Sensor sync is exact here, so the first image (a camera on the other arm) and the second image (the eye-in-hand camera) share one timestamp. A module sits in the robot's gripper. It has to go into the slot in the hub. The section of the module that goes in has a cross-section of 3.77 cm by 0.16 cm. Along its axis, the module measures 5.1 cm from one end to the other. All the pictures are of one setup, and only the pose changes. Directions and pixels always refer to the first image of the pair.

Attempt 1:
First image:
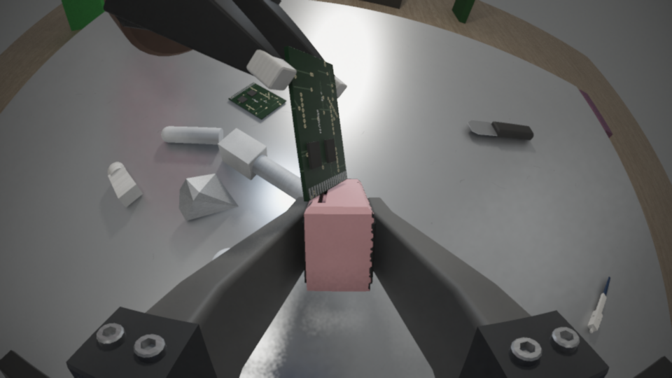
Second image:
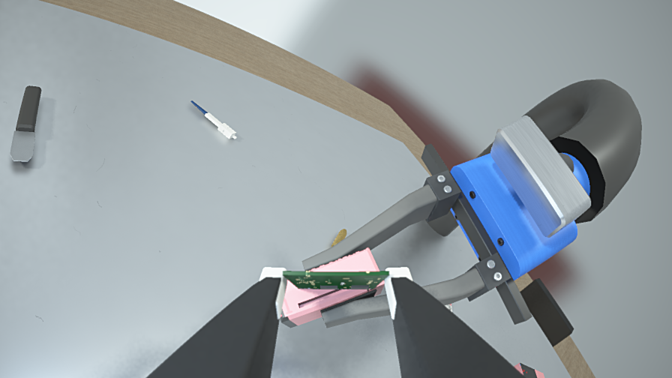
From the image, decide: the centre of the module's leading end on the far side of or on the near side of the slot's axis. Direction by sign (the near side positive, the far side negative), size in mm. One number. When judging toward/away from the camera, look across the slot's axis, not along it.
2

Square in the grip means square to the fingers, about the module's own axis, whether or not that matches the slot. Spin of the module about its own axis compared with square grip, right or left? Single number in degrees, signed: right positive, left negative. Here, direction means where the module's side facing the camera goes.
0

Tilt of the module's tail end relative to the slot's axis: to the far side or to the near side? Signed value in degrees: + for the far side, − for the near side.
1

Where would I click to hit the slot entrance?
(324, 190)

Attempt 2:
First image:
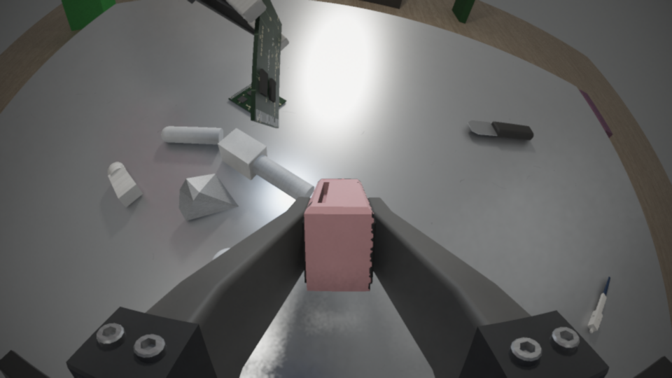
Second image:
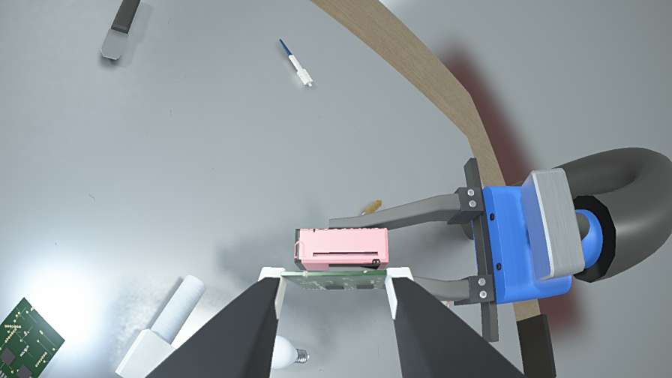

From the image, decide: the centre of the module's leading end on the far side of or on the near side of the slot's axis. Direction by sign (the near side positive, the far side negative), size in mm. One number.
-4

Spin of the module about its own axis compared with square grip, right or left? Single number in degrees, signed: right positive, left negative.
0

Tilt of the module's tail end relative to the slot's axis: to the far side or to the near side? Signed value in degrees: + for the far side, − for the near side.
4

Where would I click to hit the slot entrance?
(324, 190)

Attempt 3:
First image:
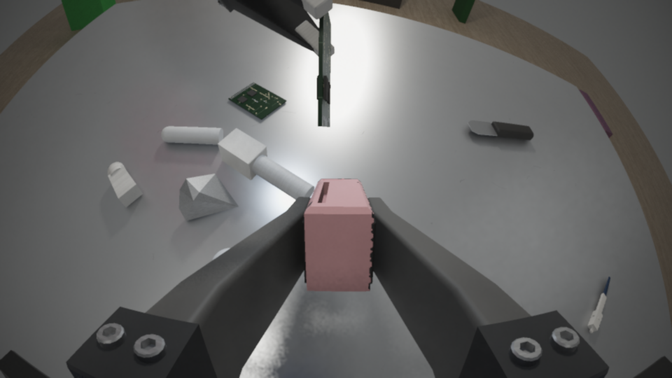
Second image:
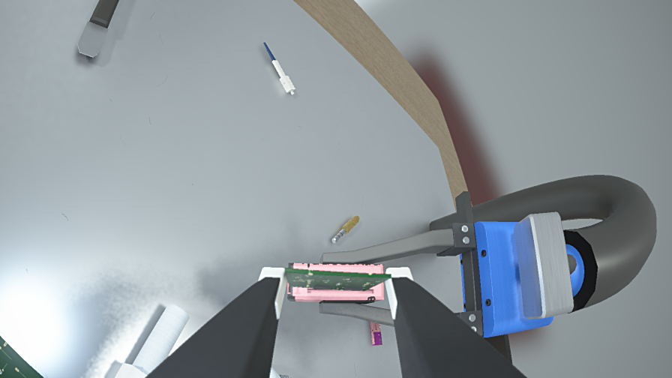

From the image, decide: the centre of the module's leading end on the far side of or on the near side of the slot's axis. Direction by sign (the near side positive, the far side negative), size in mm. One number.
-10

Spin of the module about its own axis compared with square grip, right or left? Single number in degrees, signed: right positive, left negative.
-3

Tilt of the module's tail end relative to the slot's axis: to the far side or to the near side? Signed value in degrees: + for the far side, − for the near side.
0

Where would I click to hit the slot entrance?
(324, 190)

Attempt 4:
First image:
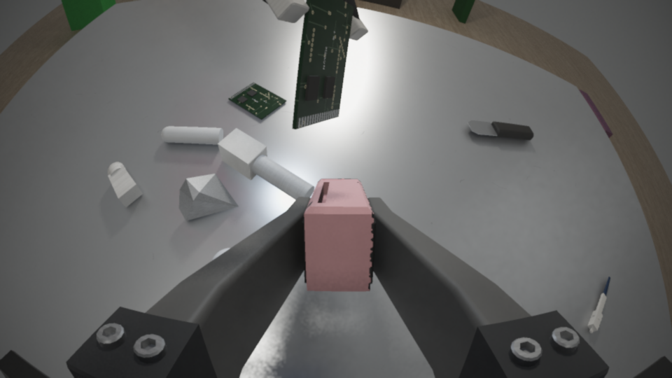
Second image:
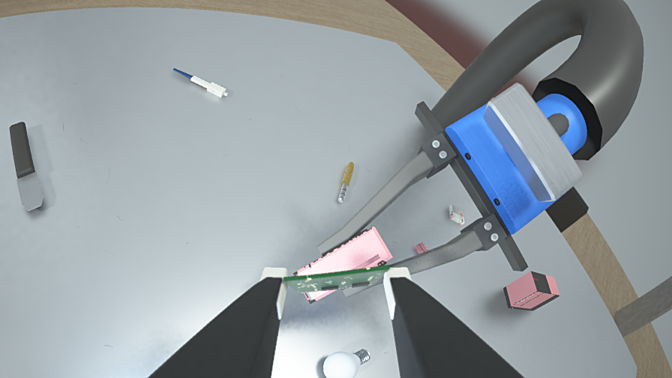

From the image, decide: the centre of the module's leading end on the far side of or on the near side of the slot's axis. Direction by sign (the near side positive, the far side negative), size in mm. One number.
-7

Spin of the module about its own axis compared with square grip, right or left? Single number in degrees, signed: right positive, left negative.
7

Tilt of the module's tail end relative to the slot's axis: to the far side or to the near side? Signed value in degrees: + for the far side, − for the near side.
-13

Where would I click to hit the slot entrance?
(324, 190)

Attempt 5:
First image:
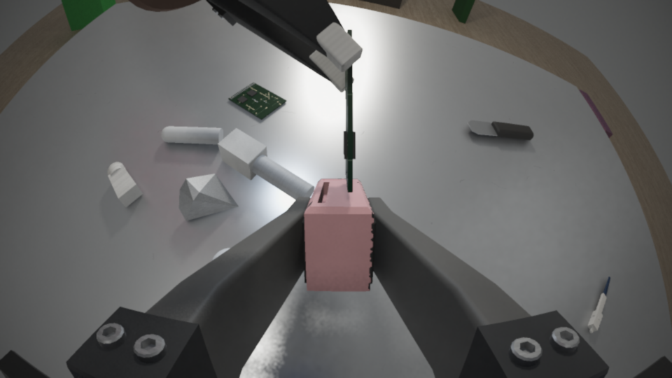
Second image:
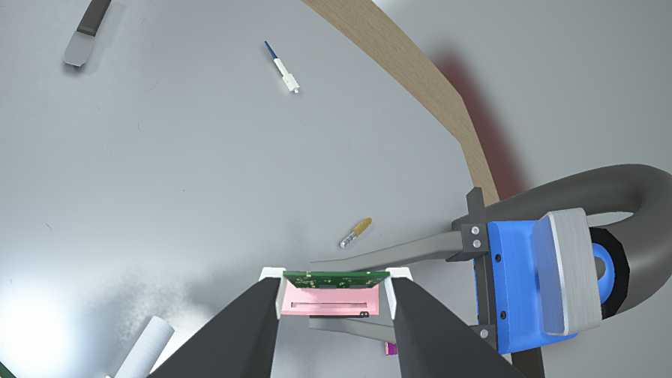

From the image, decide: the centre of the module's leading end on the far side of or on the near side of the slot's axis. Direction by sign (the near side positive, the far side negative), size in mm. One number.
3

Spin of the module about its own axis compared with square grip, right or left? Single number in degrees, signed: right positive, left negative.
0

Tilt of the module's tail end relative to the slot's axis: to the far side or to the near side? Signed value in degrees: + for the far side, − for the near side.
-1

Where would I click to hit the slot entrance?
(324, 190)

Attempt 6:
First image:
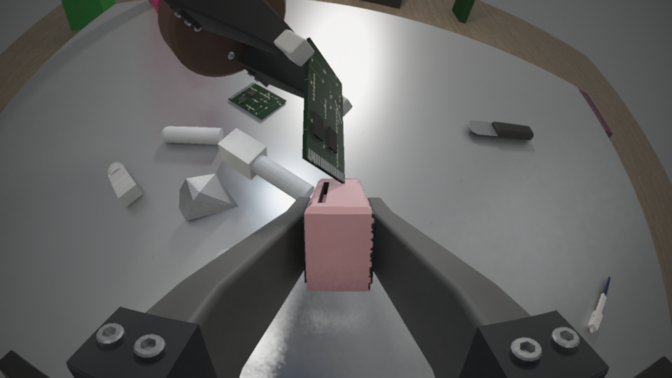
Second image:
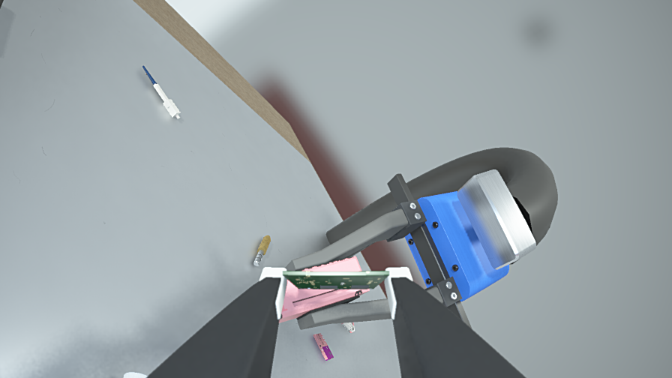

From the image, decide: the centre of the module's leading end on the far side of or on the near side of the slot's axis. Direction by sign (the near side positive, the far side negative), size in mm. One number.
2

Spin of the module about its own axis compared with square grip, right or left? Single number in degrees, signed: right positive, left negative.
0

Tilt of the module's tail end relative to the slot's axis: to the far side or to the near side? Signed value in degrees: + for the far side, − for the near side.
24

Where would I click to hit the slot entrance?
(324, 190)
